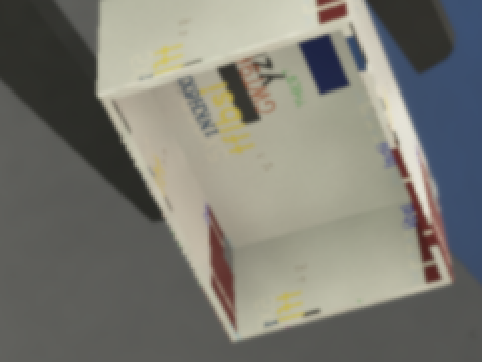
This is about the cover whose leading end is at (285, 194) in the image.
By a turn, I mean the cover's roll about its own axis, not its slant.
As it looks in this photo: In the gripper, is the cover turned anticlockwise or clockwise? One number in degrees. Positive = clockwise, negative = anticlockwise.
+16.7

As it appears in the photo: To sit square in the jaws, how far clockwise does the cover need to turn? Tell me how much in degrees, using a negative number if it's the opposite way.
-16.7

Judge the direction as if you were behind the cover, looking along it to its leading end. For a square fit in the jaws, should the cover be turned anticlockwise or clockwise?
Clockwise

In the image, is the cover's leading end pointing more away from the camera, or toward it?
Toward
